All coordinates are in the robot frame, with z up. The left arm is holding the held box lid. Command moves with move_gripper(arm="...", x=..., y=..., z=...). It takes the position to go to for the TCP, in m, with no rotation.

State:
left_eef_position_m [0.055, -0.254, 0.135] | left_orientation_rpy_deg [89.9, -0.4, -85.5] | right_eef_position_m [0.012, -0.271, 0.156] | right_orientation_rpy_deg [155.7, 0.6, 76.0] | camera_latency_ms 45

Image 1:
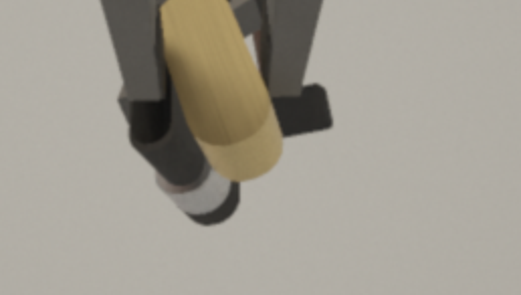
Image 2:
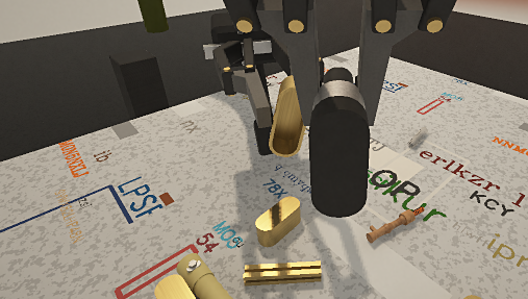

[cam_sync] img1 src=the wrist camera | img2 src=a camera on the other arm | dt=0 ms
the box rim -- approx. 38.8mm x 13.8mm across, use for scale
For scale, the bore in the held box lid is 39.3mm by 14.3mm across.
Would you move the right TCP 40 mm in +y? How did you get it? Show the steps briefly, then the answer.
Now at [0.012, -0.271, 0.156]
Move by [0.000, 0.040, 0.000]
x: 0.012 + 0.000 = 0.012
y: -0.271 + 0.040 = -0.231
z: 0.156 + 0.000 = 0.156
=> move_gripper(arm="right", x=0.012, y=-0.231, z=0.156)
